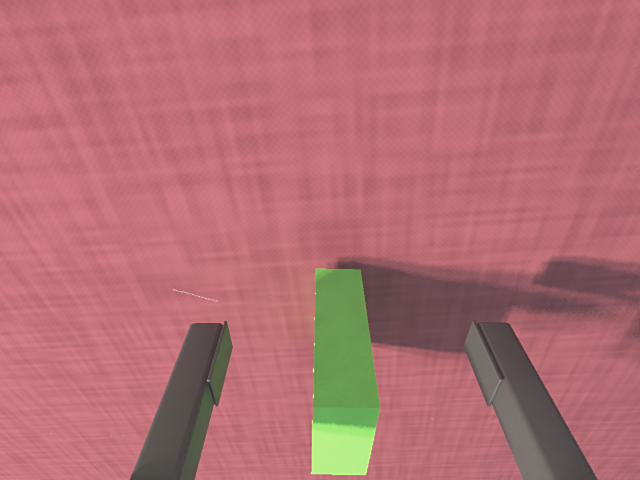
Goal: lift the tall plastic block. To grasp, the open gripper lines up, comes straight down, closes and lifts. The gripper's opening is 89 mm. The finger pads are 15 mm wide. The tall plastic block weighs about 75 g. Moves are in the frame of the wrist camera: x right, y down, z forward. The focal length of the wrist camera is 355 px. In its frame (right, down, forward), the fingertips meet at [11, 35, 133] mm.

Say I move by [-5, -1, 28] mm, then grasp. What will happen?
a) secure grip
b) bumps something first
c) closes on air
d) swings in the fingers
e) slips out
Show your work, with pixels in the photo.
Open fingertips: [235, 315] and [431, 315]
Their height above the table: 26 mm
Way in: clear.
The fingers overlap it by 47 mm from their tips.
Width at the pads: 22 mm
Once gripped, the pads press on it head-on.
Weight: about 75 g
Center of mass: [338, 362], 22 mm horizontally from the middle of where it's gripped
The pads can hold that.
Answer: a

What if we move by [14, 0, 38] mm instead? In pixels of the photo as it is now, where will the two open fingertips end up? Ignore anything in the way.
[278, 313] and [463, 313]

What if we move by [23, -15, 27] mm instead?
[295, 284] and [493, 283]

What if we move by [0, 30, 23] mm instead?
[243, 388] and [446, 387]

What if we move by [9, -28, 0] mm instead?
[253, 259] and [490, 259]
